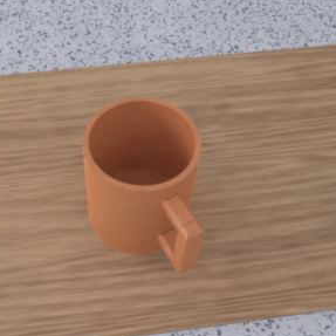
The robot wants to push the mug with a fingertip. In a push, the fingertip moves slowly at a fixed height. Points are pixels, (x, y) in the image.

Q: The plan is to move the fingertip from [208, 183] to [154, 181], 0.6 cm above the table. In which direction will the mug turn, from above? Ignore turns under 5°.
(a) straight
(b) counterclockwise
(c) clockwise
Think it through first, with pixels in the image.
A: In the image, it goes mostly left.
The center of mass is at [144, 189]. Projected to the push's height, it's at [142, 211].
The push's line passes above the center of mass.
Pushing left, above the center of mass, turns it counterclockwise.
Answer: b
